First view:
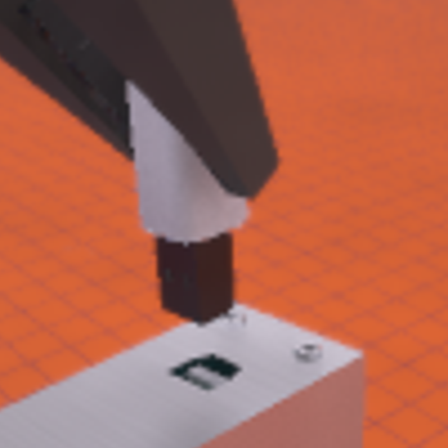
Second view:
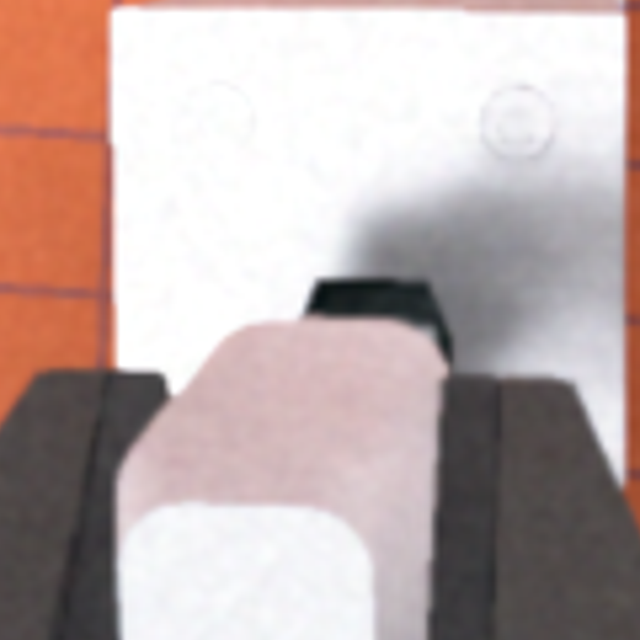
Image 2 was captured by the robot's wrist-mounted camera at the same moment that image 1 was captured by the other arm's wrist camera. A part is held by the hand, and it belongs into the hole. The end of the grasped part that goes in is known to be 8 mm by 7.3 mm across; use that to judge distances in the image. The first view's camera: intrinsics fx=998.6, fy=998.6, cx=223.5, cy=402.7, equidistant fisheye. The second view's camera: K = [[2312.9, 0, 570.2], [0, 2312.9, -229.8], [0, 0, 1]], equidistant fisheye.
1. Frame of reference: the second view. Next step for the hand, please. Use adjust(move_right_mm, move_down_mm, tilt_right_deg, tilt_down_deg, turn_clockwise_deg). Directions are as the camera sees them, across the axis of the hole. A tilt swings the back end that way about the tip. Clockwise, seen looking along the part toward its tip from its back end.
adjust(0.1, -0.1, 0, 0, 0)
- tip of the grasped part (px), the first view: (201, 309)
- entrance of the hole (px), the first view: (207, 370)
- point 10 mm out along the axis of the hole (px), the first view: (202, 304)
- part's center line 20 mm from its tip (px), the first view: (190, 164)
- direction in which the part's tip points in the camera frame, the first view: [0.06, 0.86, 0.51]
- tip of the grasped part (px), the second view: (353, 390)
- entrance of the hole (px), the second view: (371, 350)
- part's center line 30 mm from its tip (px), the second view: (275, 571)
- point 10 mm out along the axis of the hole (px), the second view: (354, 392)
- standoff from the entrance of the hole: 9 mm
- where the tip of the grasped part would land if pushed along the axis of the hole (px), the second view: (369, 351)
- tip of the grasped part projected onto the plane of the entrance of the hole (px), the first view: (206, 370)
